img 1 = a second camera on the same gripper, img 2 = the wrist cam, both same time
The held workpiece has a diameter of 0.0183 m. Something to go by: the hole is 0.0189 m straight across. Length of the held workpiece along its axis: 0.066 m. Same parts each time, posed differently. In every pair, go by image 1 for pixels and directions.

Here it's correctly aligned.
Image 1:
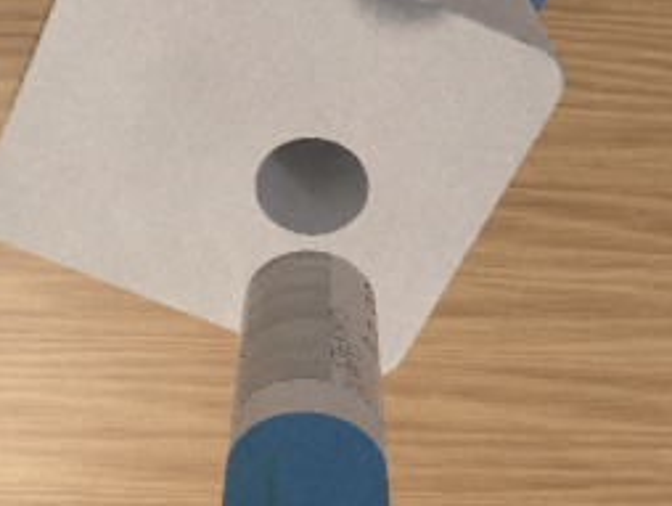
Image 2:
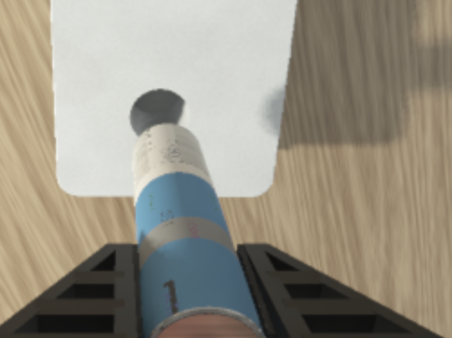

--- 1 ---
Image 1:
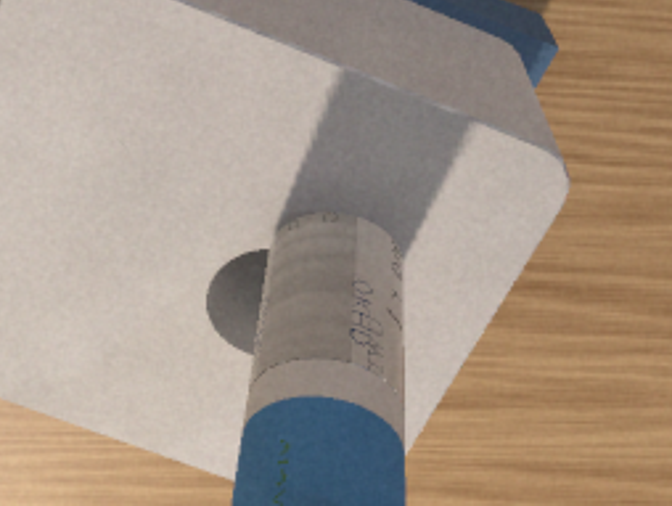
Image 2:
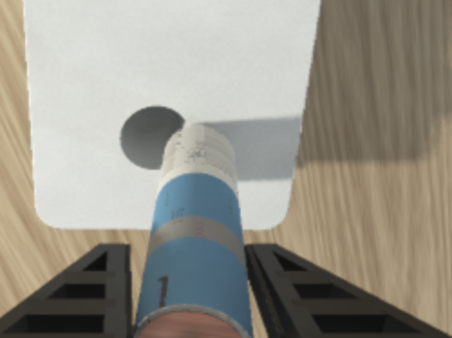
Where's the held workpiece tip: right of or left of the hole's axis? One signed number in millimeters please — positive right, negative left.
+8.6
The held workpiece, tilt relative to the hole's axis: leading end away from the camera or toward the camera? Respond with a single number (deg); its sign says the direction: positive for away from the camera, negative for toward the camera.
-8
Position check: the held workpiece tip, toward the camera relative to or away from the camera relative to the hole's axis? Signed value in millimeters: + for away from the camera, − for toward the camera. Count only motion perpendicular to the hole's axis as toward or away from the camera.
-9.0
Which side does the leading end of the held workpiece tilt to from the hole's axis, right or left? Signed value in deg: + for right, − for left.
+5
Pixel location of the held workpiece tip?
(335, 260)
